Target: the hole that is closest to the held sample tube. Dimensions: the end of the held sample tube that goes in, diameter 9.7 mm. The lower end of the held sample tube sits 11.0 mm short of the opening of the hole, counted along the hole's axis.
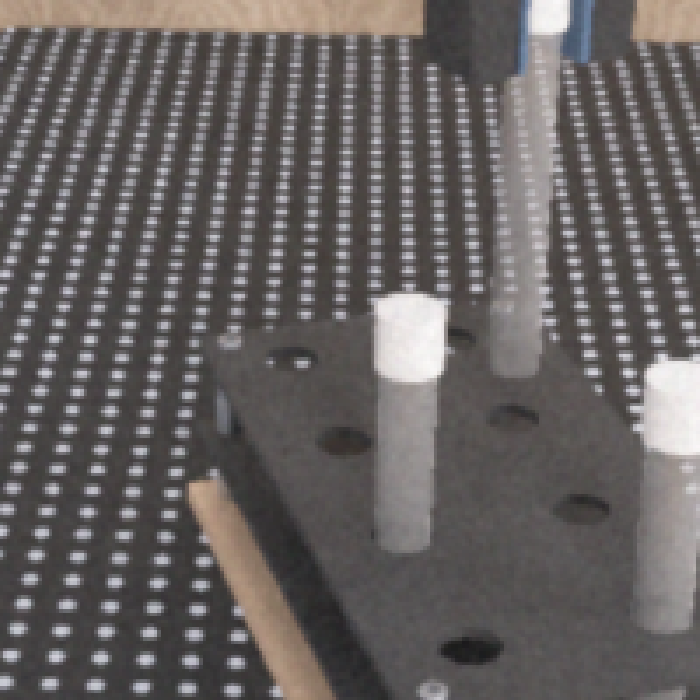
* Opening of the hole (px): [511, 418]
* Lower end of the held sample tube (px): [513, 367]
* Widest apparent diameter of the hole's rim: 57 px
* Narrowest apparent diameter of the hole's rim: 28 px
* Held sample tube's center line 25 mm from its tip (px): [520, 247]
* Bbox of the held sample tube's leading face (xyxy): [490, 356, 536, 378]
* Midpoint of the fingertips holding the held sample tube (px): [527, 55]
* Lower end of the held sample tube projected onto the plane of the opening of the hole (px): [510, 418]
